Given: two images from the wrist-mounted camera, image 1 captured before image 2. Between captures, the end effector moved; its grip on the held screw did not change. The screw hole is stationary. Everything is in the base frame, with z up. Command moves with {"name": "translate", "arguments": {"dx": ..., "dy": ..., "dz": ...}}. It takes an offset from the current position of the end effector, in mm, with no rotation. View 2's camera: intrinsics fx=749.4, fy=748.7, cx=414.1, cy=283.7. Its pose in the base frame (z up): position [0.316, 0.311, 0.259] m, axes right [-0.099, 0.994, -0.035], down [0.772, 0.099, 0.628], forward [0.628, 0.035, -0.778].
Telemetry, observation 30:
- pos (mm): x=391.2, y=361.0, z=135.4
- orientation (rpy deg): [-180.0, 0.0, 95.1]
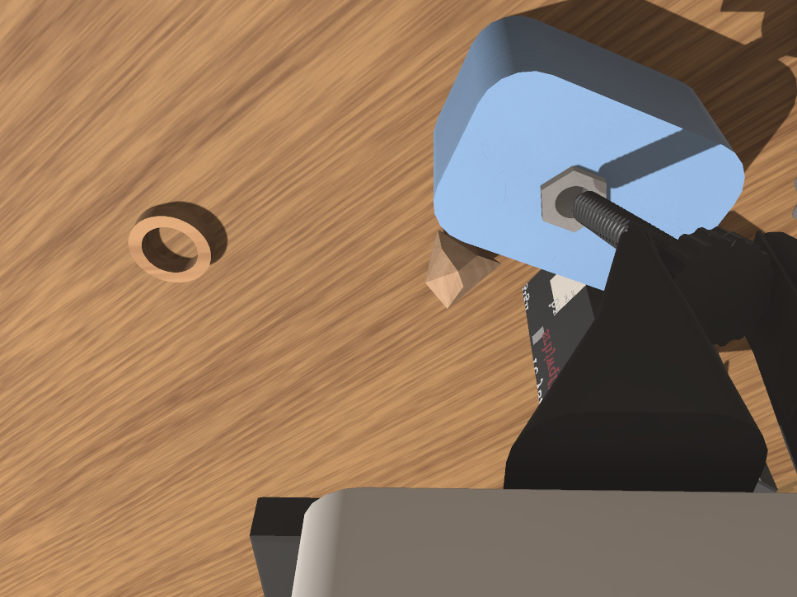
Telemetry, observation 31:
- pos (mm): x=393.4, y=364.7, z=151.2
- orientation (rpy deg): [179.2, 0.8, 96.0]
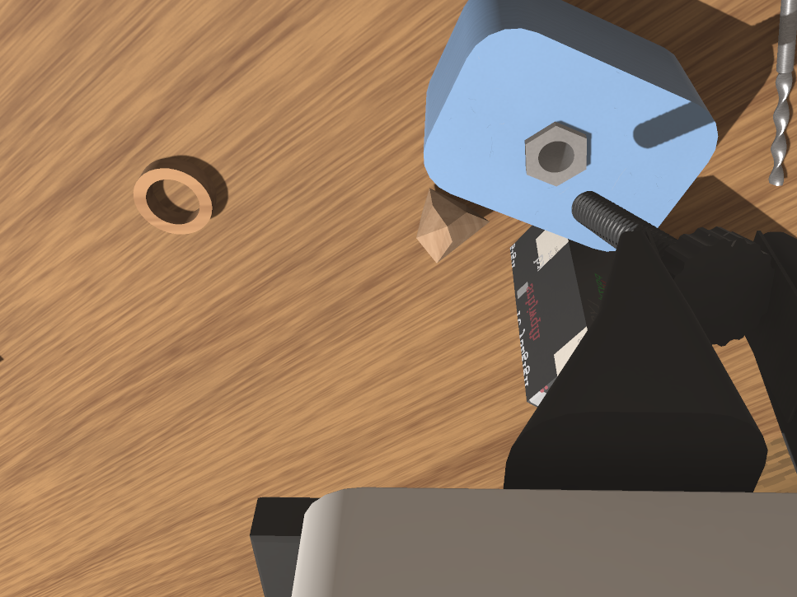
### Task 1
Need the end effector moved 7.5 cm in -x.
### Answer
{"name": "translate", "arguments": {"dx": -75.0, "dy": 0.0, "dz": 0.0}}
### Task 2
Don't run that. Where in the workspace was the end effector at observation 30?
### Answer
x=391.2, y=361.0, z=135.4
